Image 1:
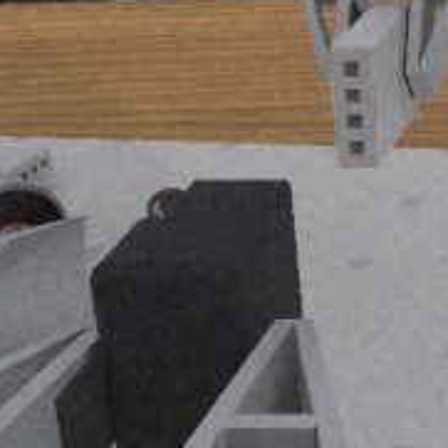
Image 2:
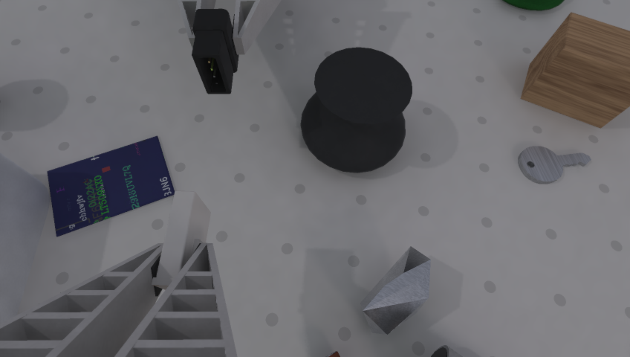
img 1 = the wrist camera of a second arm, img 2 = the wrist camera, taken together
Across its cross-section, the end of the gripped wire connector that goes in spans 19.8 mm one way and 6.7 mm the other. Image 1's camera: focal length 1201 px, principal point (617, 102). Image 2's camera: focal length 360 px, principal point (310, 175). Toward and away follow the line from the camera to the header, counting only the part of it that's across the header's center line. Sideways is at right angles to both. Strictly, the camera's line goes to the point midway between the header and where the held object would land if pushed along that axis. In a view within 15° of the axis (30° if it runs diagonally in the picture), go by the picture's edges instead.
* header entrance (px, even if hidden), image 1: (252, 277)
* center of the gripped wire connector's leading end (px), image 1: (353, 108)
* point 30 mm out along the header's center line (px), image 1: (317, 174)
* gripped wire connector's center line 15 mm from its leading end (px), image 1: (377, 80)
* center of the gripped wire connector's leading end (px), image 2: (194, 201)
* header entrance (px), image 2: (212, 76)
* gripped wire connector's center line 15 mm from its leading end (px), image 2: (185, 245)
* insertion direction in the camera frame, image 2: [0.00, -0.90, 0.44]
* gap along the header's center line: 55.3 mm
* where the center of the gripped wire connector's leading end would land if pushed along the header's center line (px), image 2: (213, 75)
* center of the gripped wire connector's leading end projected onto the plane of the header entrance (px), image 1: (249, 272)
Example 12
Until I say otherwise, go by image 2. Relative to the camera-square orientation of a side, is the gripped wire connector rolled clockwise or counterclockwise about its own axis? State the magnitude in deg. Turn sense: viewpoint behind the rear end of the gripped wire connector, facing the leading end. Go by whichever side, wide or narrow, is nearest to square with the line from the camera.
20 deg counterclockwise
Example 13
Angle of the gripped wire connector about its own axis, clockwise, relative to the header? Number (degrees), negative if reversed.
0
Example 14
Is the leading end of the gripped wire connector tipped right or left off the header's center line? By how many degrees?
2 deg right
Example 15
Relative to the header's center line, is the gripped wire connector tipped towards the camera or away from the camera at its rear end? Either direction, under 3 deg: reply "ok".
ok
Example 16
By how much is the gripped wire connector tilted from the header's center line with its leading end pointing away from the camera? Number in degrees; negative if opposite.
-2
